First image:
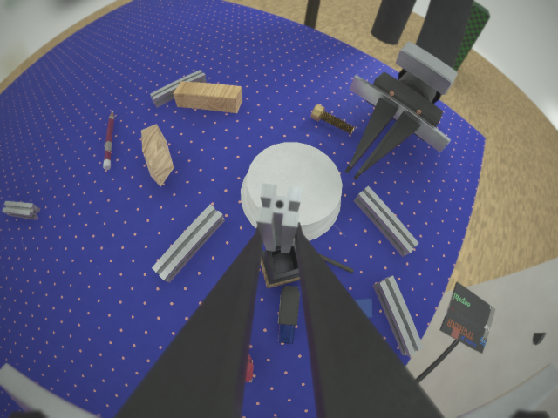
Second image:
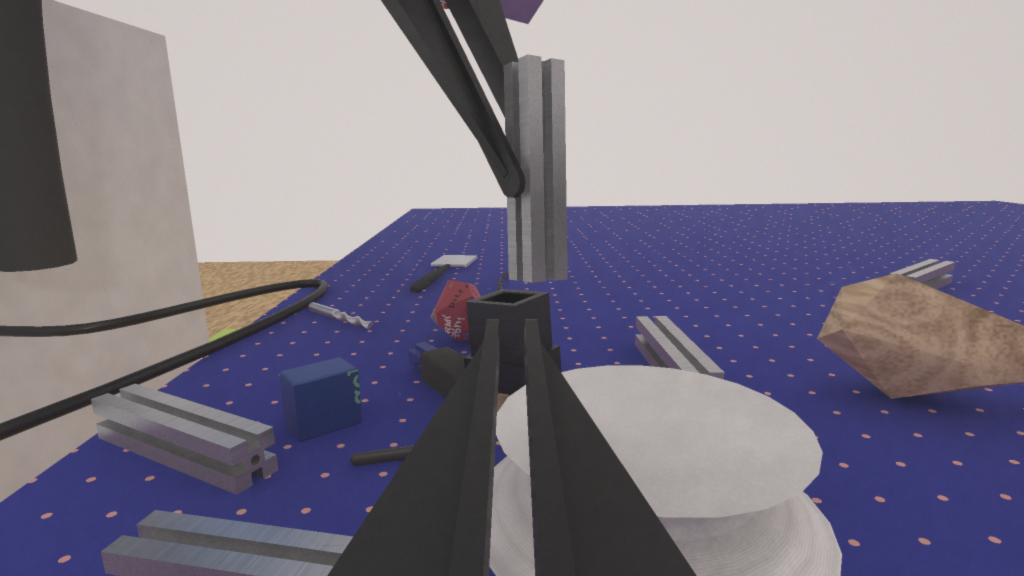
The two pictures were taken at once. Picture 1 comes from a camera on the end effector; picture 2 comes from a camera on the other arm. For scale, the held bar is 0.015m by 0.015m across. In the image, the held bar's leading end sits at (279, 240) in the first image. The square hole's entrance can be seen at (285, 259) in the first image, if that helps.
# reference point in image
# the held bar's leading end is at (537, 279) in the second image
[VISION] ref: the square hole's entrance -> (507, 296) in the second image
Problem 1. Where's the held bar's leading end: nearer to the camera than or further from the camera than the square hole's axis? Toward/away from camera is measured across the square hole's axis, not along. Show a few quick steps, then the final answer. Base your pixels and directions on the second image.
Tip at (537, 279), square hole at (507, 296)
Gap along the axis ≈ 6.7 mm
Pushed straight in, it lands at (539, 297)
Its miss has a component of 3.4 px nearer to the camera
Scale that way ≈ 0.59 px/mm
Offset = 3.4 / 0.59 = 5.8 mm
=> Nearer
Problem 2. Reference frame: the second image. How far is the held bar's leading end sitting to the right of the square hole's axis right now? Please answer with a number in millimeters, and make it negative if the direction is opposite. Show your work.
Tip at (537, 279), square hole at (507, 296)
Gap along the axis ≈ 6.7 mm
Pushed straight in, it lands at (539, 297)
Its miss has a component of 31.1 px to the right
Scale that way ≈ 2.76 px/mm
Offset = 31.1 / 2.76 = 11.3 mm
=> 11.3
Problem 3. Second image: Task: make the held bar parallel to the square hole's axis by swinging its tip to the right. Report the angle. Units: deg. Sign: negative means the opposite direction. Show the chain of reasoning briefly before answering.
Tip at (537, 279)
50 mm back along its center line: (535, 135)
If it were straight, that would be at (527, 134)
The difference has a component of 7.7 px to the right
At about 2.93 px/mm, that's 7.7 / 2.93 = 2.6 mm
Its back end leans asin(2.6 / 50) = 3° that way, so its tip points to the left
=> 3
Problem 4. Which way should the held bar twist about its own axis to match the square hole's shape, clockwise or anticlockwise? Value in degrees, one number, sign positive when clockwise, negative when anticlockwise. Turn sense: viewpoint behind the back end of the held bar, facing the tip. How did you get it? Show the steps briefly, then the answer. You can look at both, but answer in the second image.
Across its tip, its midline runs from (520, 280) to (555, 278)
Matched to the square hole, that would run from (526, 281) to (549, 277)
So it's rolled about 23° clockwise
=> -23
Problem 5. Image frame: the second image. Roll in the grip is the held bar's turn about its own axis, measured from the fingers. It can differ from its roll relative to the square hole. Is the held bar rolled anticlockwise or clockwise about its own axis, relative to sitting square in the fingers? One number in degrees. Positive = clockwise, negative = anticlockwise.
8
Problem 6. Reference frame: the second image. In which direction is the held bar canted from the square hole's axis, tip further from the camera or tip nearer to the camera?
Nearer
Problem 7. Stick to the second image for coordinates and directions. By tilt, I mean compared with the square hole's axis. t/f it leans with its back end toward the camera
false
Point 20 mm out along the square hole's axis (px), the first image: (289, 255)
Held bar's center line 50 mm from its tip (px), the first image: (279, 221)
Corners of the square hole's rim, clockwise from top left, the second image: (478, 300), (503, 291), (536, 293), (513, 303)
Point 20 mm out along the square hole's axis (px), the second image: (503, 242)
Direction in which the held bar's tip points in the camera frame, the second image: [0.02, 0.99, 0.11]
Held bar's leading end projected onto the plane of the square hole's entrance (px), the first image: (278, 242)
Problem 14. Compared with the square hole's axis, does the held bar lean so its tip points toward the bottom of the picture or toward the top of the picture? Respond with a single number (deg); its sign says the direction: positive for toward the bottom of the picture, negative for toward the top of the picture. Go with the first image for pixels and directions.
-2
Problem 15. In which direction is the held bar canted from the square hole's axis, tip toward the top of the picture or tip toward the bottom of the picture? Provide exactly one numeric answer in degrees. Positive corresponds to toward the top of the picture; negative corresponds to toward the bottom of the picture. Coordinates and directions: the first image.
2
